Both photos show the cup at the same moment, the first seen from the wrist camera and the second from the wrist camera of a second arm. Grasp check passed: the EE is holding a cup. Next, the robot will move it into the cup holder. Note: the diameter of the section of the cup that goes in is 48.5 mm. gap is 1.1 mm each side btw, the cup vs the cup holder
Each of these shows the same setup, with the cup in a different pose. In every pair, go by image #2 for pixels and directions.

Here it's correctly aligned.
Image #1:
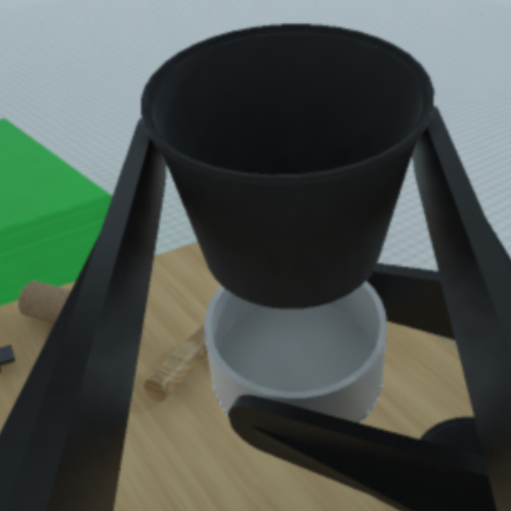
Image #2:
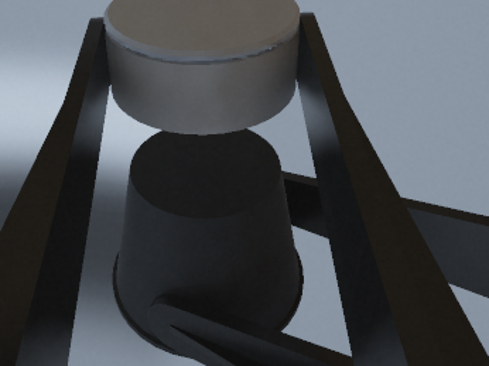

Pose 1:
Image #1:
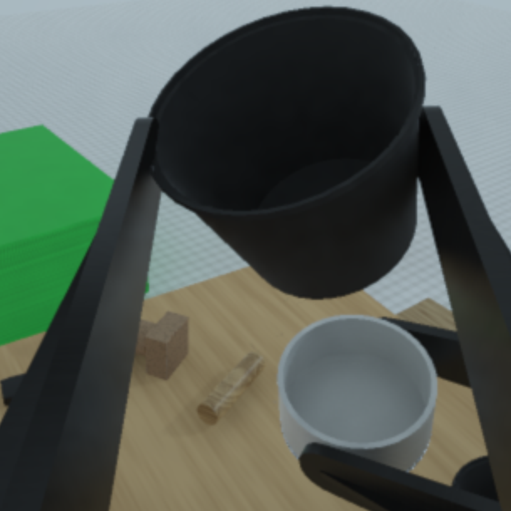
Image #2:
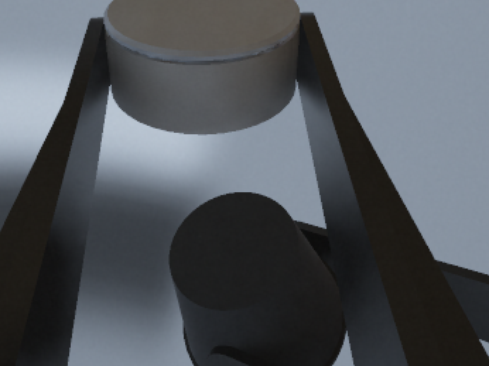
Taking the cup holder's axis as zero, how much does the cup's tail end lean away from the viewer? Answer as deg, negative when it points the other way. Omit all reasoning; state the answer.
10
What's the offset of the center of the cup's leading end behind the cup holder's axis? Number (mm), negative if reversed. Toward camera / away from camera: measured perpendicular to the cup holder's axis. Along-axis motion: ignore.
6
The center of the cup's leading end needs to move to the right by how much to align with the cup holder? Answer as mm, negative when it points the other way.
-9
